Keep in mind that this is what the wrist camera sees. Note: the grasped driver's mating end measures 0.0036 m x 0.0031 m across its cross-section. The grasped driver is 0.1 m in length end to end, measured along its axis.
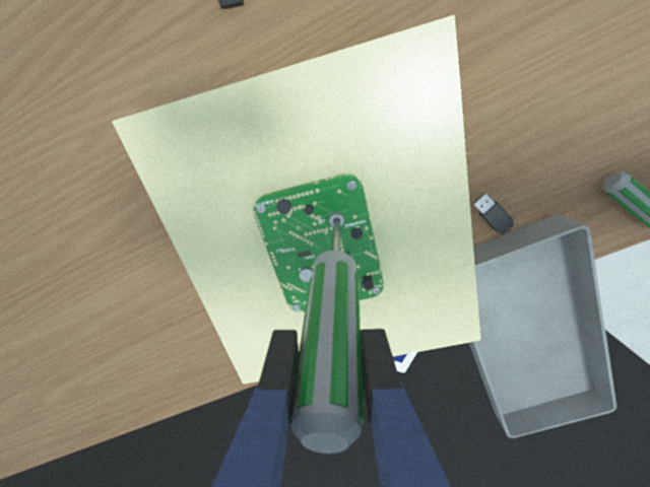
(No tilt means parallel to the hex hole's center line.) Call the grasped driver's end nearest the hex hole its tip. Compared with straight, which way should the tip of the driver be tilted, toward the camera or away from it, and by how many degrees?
Away from the camera, 12°
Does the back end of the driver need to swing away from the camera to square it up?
No
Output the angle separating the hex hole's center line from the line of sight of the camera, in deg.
19
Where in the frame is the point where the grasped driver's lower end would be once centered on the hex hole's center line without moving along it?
(336, 222)
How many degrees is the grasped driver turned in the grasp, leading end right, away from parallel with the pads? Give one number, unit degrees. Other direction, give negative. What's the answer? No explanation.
3
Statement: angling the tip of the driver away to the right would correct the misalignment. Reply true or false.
false
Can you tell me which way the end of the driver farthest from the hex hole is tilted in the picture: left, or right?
Left
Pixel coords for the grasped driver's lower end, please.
(337, 223)
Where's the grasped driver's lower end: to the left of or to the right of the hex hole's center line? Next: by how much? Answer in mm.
0.2 mm right
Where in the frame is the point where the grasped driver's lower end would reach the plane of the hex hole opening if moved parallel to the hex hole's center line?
(337, 222)
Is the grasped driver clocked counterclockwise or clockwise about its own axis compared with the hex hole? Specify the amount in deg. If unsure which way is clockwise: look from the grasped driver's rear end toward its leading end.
Unclear from this view: somewhere between 45 degrees clockwise and 9 degrees clockwise. A closer look or another angle would help.
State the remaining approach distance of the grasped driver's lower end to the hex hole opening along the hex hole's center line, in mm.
1.6 mm
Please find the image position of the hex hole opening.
(336, 221)
